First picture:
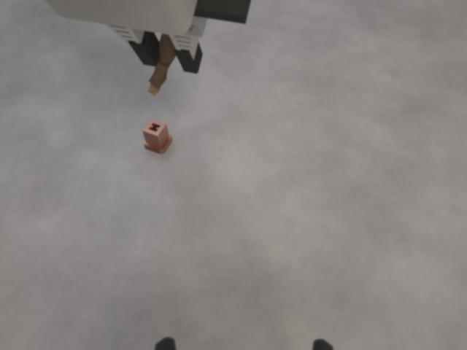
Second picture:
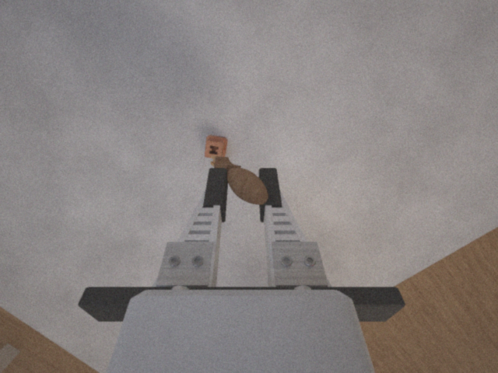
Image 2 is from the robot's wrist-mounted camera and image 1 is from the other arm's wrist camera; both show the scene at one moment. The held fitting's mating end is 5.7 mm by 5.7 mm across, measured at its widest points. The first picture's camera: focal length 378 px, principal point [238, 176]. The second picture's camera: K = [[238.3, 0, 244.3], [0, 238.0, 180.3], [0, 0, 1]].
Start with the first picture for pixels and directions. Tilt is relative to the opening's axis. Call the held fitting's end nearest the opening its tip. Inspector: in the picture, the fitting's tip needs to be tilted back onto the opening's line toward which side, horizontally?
Right

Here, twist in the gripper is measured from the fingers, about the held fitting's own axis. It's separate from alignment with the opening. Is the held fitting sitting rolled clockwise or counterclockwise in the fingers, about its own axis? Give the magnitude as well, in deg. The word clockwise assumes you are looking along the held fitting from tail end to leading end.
Hard to tell from this view: probably between 31° clockwise and 1° counterclockwise. A closer look or another angle would help.

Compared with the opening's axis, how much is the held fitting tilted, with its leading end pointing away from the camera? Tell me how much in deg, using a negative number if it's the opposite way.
+14

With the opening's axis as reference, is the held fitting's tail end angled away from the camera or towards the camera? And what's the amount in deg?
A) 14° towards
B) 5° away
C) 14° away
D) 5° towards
A

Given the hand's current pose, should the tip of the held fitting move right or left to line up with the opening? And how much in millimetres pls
5.2 mm left

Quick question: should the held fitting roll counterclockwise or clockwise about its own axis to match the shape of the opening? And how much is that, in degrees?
Unclear from this view: somewhere between 9° clockwise and 24° counterclockwise. I'd look again from closer, or from another side.

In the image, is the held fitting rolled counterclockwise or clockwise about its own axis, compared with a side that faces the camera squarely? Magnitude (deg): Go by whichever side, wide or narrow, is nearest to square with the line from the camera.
Unclear from this view: somewhere between 38° clockwise and 4° counterclockwise. A closer look or another angle would help.
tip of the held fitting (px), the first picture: [153, 91]
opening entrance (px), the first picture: [154, 127]
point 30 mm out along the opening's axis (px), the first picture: [146, 97]
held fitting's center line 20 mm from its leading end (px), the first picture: [160, 72]
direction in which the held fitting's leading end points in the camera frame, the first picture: [-0.40, 0.42, 0.81]
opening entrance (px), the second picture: [213, 150]
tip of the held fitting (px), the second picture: [214, 159]
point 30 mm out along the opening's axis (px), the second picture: [207, 159]
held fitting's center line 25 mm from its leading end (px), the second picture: [228, 170]
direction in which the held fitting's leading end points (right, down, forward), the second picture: [-0.40, -0.32, 0.86]
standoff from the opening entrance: 35.5 mm
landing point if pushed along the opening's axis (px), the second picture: [220, 149]
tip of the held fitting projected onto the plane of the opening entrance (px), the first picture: [161, 127]

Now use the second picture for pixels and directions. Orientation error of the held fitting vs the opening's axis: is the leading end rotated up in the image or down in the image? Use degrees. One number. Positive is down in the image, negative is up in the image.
-1
